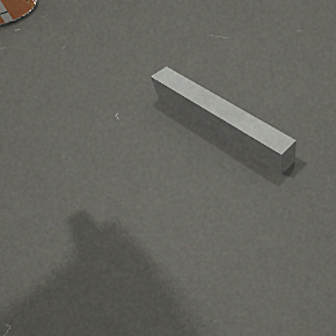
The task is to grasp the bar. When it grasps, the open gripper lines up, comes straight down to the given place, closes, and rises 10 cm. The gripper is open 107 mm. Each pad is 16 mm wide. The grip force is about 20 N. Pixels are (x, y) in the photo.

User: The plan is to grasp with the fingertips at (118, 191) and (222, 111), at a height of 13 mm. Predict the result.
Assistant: A finger hits the bar on the way in.
